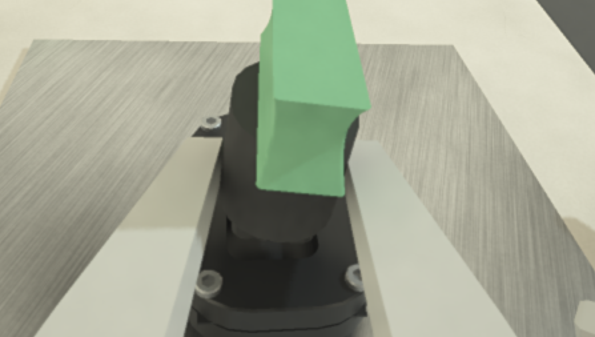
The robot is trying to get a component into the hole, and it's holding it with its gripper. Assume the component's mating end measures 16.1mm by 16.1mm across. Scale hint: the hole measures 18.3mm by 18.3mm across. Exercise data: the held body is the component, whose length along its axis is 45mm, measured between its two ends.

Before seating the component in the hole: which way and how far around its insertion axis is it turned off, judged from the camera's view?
clockwise 4°
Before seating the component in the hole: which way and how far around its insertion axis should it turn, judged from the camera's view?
counterclockwise 4°
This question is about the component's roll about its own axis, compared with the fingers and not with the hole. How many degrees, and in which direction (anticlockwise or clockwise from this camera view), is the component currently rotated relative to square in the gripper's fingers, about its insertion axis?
2°, anticlockwise
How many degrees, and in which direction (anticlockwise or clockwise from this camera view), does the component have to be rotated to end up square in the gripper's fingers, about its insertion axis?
2°, clockwise
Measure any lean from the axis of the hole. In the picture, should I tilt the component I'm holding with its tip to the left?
No
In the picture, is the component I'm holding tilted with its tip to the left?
Yes
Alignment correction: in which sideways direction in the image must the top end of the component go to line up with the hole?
Left
